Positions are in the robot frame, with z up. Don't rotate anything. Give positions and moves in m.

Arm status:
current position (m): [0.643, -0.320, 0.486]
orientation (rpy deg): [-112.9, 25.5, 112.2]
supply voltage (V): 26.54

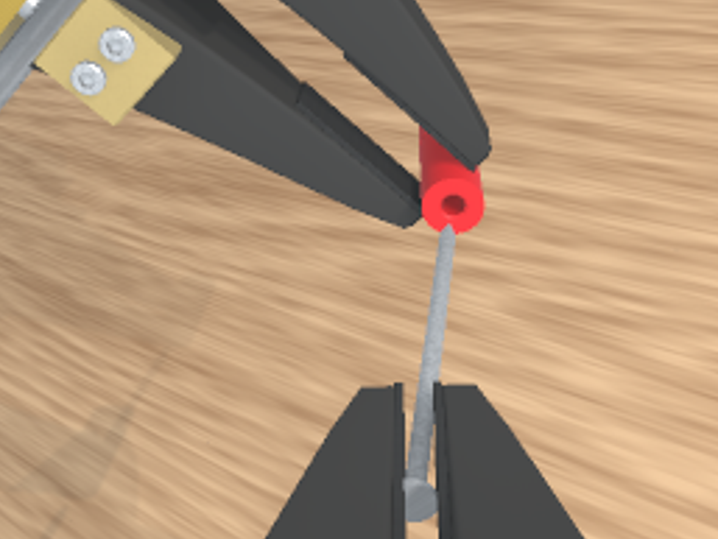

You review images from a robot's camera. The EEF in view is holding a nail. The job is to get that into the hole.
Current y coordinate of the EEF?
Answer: -0.320
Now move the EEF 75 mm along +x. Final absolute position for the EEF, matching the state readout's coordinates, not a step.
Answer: [0.718, -0.320, 0.486]
